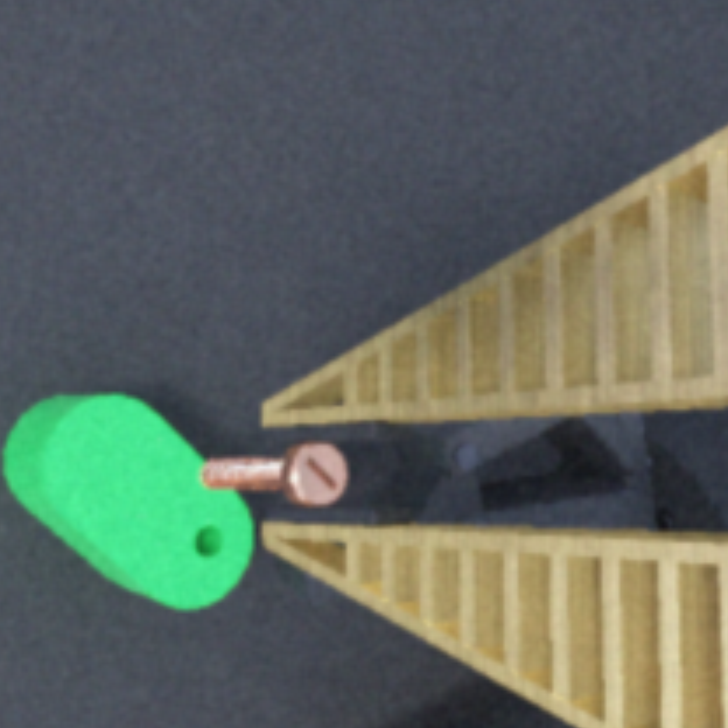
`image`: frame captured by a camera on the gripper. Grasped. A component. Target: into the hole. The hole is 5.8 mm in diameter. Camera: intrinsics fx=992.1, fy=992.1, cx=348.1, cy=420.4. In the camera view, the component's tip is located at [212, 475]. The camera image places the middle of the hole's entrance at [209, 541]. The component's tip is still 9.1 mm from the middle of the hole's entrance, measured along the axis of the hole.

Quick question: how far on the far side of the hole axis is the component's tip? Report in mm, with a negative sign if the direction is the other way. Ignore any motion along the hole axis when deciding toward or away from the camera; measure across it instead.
-6.9
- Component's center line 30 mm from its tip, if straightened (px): [309, 489]
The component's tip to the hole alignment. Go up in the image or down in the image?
Down
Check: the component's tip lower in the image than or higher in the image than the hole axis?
Higher
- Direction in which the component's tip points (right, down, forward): [-0.60, 0.05, 0.80]
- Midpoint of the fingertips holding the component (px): [283, 474]
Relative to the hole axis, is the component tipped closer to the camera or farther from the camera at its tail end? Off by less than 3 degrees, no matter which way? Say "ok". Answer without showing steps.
ok
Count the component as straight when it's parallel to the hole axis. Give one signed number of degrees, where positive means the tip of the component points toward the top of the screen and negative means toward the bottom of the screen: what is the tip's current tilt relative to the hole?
-4.7
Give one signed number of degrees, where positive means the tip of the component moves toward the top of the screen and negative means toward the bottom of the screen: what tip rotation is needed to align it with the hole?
4.7
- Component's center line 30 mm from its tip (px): [317, 474]
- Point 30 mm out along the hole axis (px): [298, 566]
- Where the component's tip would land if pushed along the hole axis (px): [188, 471]
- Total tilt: 4.9 degrees
